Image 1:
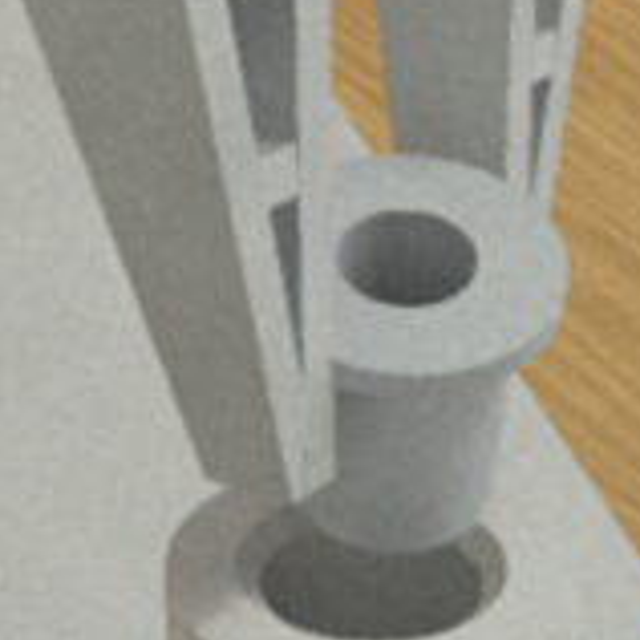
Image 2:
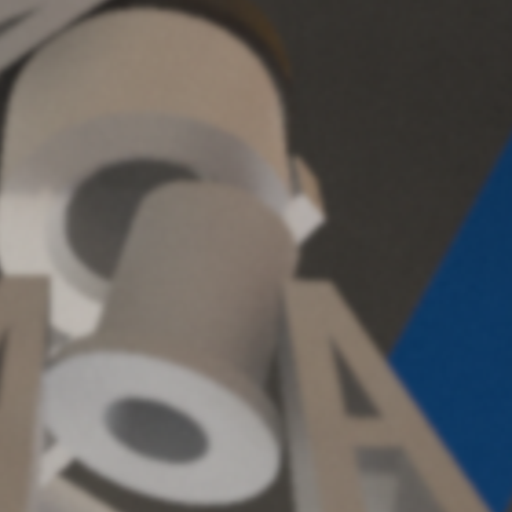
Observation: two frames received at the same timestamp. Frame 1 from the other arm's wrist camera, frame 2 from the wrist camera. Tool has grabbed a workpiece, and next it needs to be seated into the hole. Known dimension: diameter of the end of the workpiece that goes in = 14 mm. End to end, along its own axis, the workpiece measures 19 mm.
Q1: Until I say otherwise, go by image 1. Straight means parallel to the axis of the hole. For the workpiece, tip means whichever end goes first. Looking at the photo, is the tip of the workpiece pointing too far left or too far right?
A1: It's pointing too far left.

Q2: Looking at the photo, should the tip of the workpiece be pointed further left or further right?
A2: It should be pointed further right.

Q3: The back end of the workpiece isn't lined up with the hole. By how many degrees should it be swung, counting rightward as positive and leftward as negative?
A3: -1.6°

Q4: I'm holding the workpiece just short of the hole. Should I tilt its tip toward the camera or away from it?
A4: Toward the camera.

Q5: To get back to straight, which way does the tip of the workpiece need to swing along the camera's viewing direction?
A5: Toward the camera

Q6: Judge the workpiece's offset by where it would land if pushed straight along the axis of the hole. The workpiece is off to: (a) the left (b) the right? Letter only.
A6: b

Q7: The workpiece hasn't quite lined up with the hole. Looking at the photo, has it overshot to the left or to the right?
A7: It has overshot to the right.

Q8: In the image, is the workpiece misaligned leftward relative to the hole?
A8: No

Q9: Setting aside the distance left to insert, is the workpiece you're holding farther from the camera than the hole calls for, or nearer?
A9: Farther

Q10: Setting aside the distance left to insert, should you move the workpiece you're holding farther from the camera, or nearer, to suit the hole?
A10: Nearer
